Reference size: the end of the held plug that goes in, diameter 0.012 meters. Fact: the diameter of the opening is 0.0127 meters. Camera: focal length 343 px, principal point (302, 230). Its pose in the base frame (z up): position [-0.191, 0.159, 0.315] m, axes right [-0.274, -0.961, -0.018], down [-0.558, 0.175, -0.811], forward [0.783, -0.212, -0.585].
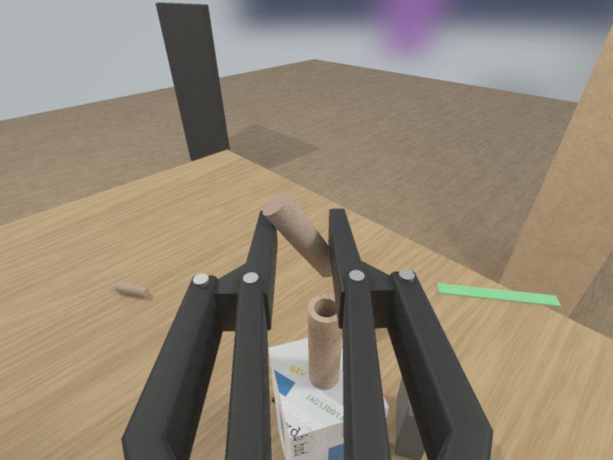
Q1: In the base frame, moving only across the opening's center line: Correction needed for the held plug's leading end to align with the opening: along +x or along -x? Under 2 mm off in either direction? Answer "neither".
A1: +x
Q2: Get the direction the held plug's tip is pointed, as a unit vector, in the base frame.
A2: [-0.14, -0.52, -0.84]
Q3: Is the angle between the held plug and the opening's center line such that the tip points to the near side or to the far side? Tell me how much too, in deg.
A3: 4° to the far side
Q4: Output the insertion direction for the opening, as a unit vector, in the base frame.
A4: [0.00, 0.00, -1.00]
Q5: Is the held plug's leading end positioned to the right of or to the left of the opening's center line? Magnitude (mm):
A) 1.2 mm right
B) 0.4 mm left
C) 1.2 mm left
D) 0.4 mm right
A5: A
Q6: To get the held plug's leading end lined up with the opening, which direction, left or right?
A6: Left
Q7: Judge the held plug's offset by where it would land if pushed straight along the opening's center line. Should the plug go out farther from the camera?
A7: Yes
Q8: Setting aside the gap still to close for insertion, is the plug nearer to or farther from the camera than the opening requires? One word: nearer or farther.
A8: nearer
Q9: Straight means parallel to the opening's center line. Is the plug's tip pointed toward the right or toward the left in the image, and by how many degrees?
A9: Toward the right, 33°
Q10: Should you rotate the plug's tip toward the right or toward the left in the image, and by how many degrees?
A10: Toward the left, 33°
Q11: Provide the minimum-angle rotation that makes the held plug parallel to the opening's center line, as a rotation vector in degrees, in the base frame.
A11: [32, -9, 0]
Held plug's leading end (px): (330, 268)
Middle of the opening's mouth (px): (326, 307)
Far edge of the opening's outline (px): (326, 298)
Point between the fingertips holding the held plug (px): (302, 227)
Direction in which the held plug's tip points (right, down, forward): [0.56, 0.67, 0.49]
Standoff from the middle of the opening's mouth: 34.9 mm
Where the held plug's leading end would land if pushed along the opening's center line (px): (328, 320)
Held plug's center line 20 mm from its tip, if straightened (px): (331, 231)
